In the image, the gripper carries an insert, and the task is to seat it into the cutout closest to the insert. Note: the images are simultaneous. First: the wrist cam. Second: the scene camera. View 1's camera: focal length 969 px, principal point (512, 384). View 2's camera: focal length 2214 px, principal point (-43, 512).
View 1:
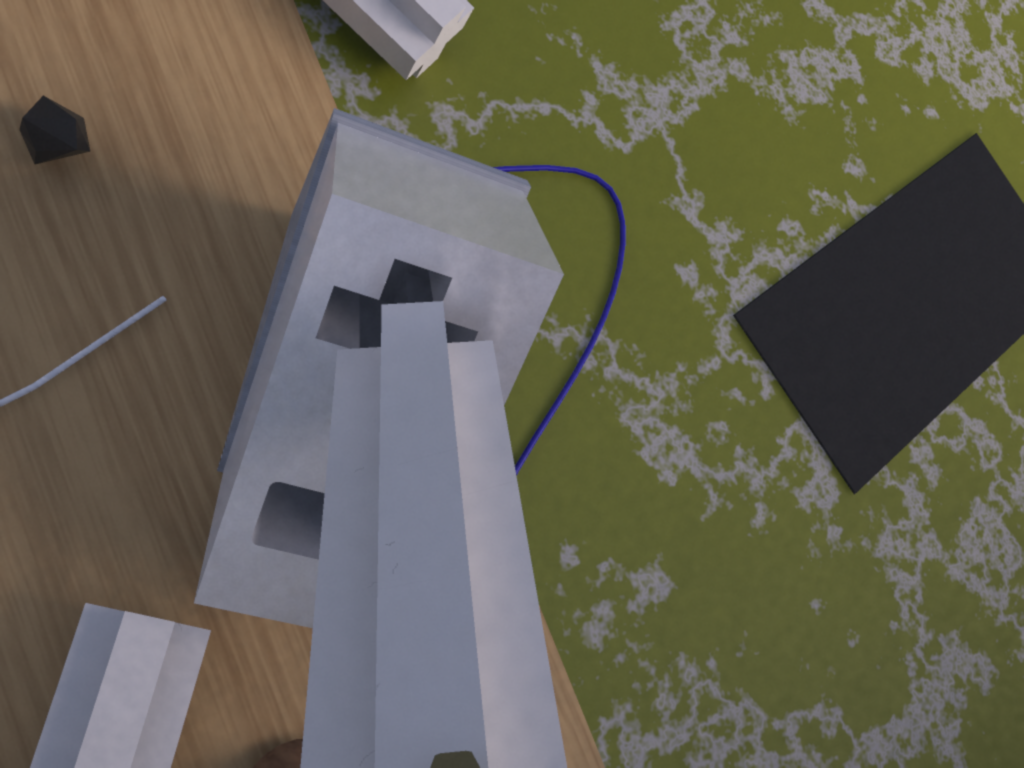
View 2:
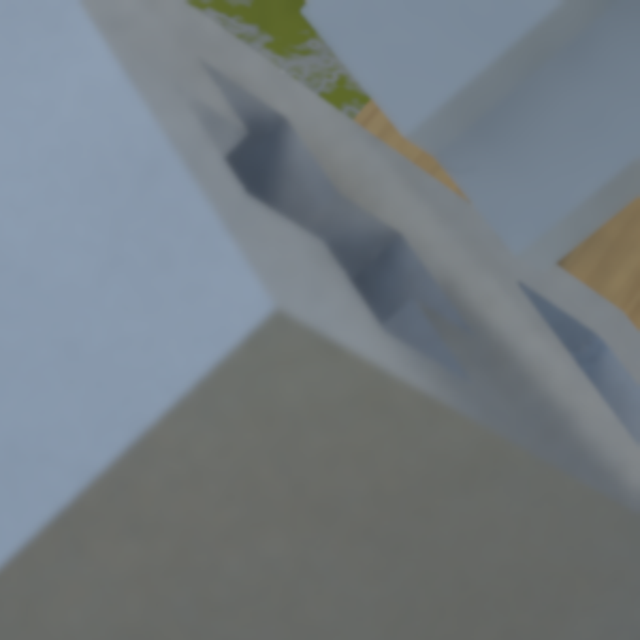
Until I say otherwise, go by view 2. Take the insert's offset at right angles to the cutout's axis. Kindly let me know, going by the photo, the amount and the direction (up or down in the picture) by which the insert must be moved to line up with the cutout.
Down, 3 mm
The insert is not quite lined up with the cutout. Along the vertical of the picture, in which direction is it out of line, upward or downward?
Upward
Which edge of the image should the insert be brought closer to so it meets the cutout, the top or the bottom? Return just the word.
bottom
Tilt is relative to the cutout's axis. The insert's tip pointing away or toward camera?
toward
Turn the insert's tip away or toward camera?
away
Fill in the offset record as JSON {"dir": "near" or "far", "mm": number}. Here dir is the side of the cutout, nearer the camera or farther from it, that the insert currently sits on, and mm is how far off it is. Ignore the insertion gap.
{"dir": "far", "mm": 6}
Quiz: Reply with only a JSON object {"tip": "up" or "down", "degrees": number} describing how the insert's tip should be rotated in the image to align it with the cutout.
{"tip": "down", "degrees": 3.1}
